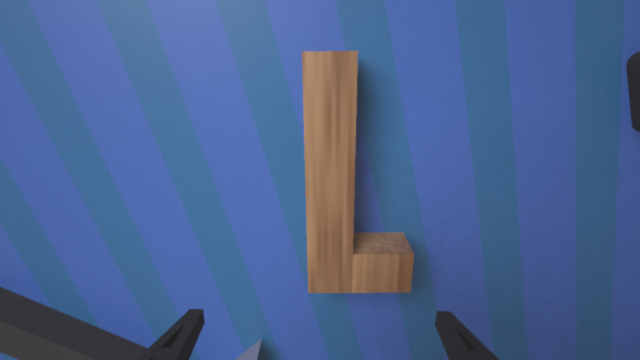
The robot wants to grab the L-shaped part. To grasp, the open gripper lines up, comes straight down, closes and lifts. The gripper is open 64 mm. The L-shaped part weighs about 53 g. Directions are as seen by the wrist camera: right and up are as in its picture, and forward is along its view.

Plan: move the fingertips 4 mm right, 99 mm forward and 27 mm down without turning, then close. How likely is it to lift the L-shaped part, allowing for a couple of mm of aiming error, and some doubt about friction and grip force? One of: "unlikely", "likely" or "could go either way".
unlikely

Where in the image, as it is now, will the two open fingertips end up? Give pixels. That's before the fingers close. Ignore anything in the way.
(271, 291) and (382, 292)

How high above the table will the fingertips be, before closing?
15 mm

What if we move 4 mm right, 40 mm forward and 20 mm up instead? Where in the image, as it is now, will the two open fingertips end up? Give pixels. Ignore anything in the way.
(249, 225) and (410, 226)

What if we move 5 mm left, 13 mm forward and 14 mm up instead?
(203, 254) and (406, 256)

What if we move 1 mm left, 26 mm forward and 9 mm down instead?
(226, 310) and (406, 312)
